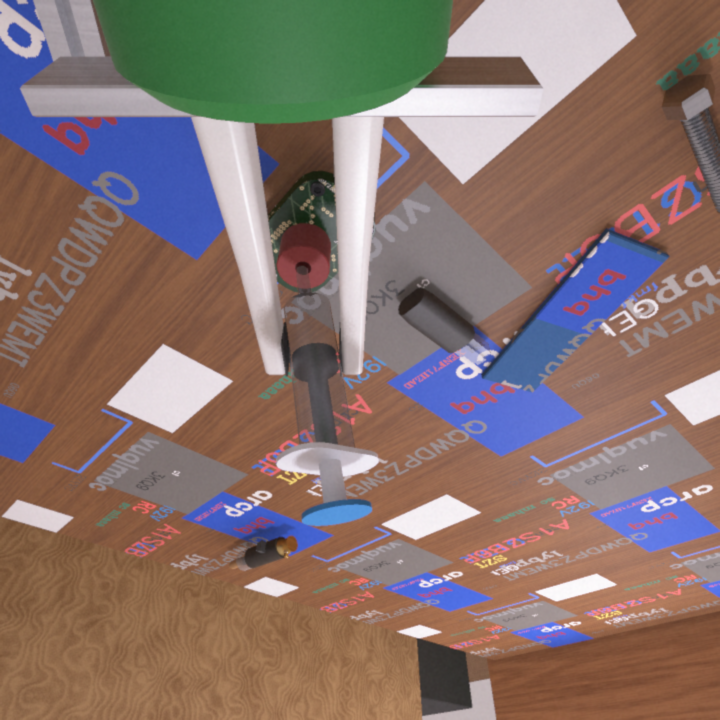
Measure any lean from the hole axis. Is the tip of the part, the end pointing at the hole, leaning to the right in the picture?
No

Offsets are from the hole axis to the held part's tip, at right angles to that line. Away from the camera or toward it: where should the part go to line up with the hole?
Away from it

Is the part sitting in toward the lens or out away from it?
in

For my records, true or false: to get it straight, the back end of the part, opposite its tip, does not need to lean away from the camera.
True
